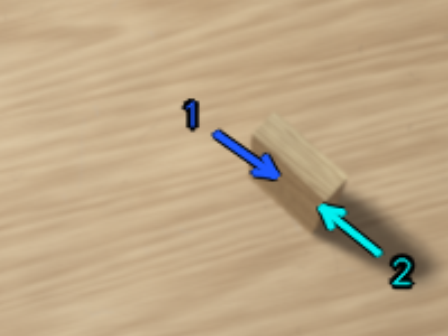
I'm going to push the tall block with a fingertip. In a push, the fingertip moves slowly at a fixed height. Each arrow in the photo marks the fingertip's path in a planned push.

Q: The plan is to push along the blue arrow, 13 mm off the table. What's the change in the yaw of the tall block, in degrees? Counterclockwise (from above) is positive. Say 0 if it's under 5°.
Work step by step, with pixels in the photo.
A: The push goes from (217, 134) to (274, 175).
In the photo, it goes mostly right.
The center of mass is at (294, 176). Projected to the push's height, it's at (291, 190).
The push's line passes through the center of mass.
Pushing right, through the center of mass, slides it with almost no turn.
Answer: 0
